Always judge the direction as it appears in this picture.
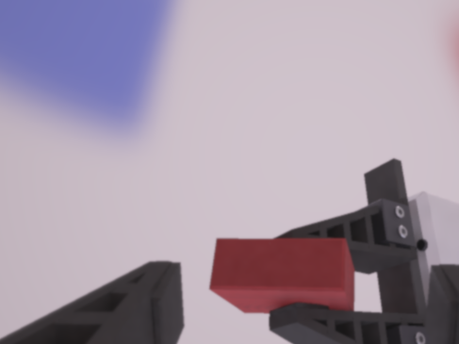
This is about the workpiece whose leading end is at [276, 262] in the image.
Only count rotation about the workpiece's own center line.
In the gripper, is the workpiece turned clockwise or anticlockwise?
clockwise
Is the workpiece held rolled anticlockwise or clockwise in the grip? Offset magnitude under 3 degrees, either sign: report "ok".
clockwise
